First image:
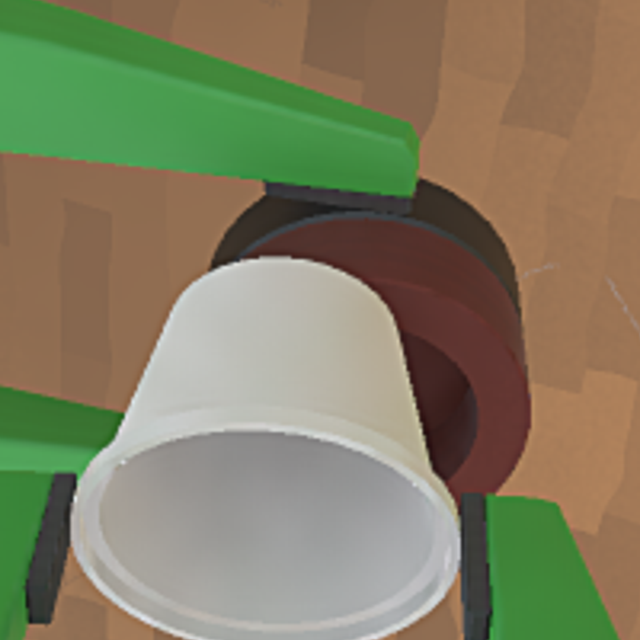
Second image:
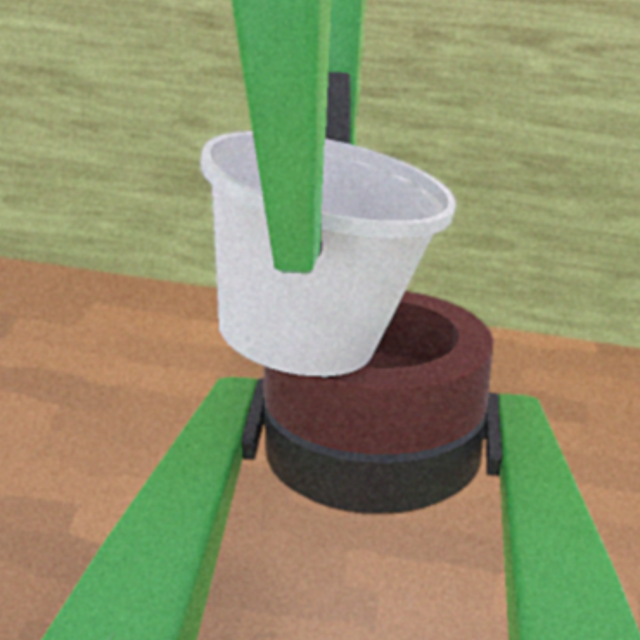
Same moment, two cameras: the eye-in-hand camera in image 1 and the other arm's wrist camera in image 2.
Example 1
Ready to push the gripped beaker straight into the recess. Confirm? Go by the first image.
No. Swing the gripped beaker's rear end 11 degrees closer to the camera, pivoting on its leading end. Move the gripped beaker 8.6 mm right and 12.4 mm farther from the camera. Then guide it straight in.

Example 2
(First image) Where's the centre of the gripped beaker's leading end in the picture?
[283, 340]

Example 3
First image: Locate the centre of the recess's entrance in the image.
[358, 420]

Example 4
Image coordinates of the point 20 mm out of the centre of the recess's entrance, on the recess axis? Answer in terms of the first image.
[354, 545]

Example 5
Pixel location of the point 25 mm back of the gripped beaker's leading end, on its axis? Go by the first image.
[266, 532]

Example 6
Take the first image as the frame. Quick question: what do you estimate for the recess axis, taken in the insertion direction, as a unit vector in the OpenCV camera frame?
[0.05, -0.60, 0.80]

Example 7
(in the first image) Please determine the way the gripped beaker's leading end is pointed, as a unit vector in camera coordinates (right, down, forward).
[0.06, -0.74, 0.67]

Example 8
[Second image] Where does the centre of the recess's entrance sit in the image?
[378, 330]

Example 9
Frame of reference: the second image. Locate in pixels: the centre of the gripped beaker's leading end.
[297, 334]

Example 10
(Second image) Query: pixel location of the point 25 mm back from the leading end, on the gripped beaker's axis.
[329, 185]

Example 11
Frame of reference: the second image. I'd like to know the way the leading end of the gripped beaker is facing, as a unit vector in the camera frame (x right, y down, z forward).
[-0.23, 0.88, 0.41]

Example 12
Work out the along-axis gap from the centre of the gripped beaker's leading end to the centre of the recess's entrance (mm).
2.4 mm

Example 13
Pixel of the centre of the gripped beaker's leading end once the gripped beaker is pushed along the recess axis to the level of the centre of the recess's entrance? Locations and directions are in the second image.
[297, 348]

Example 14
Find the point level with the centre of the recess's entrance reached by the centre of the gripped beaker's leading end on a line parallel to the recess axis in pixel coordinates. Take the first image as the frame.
[284, 326]

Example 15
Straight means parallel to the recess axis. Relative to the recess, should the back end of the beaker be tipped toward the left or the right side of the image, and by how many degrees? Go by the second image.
Toward the left side, 11 degrees

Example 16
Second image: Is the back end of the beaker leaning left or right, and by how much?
Right, 11°
